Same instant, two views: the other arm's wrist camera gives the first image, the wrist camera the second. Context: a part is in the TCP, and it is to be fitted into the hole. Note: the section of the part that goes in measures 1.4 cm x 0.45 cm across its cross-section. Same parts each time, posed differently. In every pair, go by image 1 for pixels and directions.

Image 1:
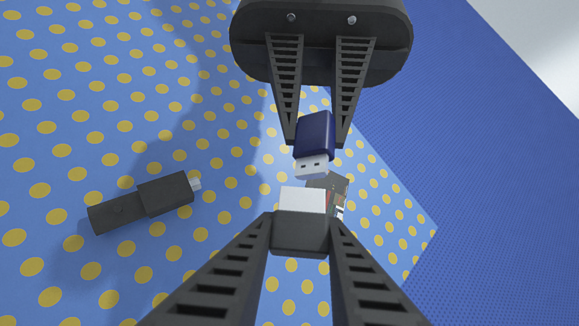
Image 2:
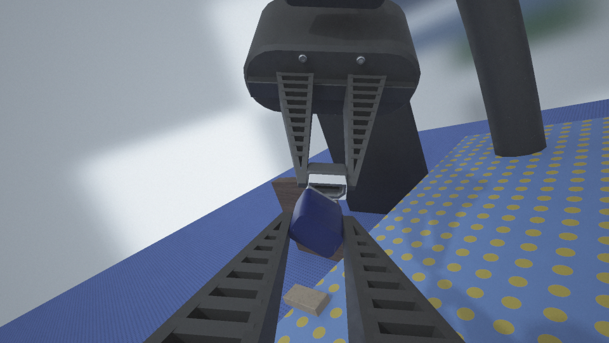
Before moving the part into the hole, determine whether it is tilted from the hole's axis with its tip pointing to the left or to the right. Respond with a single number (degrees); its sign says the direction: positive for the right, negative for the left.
-2
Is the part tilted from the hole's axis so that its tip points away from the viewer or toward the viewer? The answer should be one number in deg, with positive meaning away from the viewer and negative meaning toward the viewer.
1

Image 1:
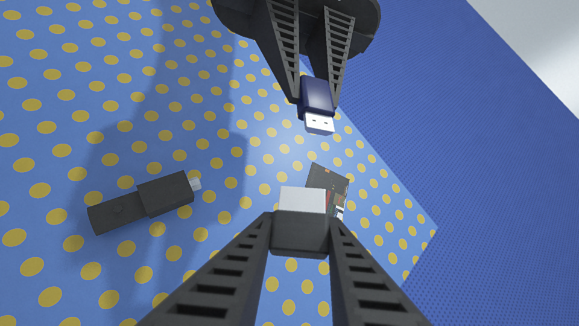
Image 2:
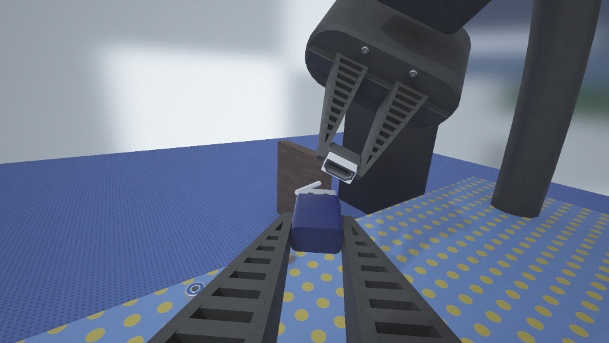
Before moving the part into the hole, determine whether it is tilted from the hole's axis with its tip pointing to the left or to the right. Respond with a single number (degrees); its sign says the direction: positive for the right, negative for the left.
9
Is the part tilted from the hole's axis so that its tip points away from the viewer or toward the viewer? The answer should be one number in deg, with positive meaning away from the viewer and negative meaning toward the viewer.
3
